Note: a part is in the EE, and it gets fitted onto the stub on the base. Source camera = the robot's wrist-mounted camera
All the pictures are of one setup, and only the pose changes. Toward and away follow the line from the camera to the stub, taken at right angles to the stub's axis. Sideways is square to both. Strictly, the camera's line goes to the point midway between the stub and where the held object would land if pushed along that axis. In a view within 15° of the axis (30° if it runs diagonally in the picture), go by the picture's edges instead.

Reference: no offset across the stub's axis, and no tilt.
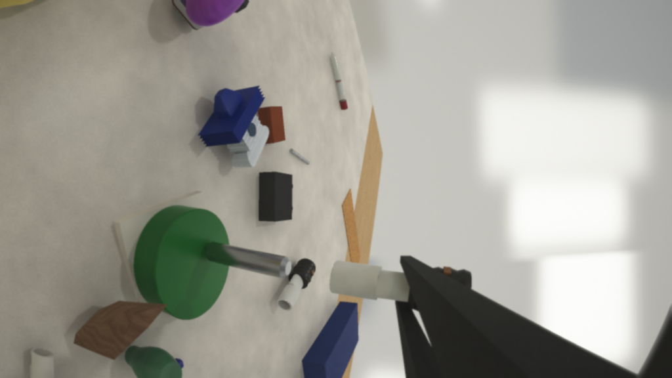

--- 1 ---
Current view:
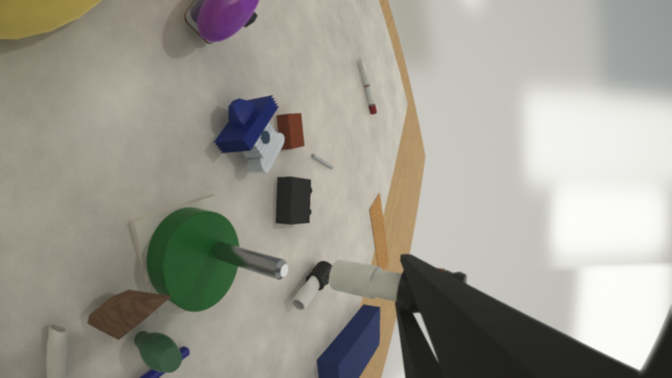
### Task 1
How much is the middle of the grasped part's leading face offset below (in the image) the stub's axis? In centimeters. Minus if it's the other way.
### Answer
-0.45
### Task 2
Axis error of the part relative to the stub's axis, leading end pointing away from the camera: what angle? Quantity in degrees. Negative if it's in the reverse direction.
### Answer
7
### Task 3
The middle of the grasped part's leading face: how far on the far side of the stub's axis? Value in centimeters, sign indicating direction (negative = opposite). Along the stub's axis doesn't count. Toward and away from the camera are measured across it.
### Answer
0.31
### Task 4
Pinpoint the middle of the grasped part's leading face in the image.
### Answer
[337, 274]
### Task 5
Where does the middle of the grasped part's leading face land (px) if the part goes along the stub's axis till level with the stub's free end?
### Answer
[289, 262]
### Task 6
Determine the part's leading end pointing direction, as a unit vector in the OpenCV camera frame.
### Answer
[-0.85, -0.05, 0.52]

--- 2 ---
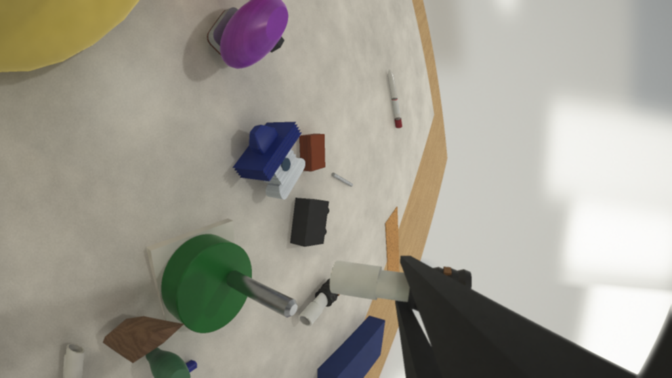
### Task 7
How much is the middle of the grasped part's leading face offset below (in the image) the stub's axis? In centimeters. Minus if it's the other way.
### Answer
-2.29
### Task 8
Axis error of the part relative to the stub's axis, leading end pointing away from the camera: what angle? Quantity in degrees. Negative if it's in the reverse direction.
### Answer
-7
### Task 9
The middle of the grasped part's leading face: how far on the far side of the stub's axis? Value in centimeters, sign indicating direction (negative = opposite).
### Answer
-1.81
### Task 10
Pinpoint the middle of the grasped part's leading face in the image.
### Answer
[334, 276]
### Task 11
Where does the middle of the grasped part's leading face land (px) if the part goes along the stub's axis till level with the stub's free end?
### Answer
[295, 261]
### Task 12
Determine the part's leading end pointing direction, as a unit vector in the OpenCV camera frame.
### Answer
[-0.95, -0.08, 0.29]

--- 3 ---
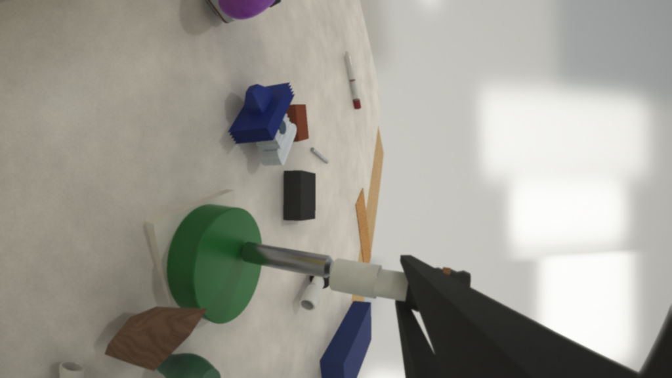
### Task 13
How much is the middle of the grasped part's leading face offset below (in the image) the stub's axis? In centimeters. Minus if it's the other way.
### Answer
0.29
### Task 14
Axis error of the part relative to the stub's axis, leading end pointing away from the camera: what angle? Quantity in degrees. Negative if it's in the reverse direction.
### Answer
3
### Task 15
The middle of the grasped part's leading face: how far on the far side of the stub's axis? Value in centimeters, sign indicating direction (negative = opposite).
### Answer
-0.27
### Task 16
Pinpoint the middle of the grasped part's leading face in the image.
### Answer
[334, 274]
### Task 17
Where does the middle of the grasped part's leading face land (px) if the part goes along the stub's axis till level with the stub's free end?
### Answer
[329, 273]
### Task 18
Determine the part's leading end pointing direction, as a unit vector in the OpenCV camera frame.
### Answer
[-0.94, -0.10, 0.34]
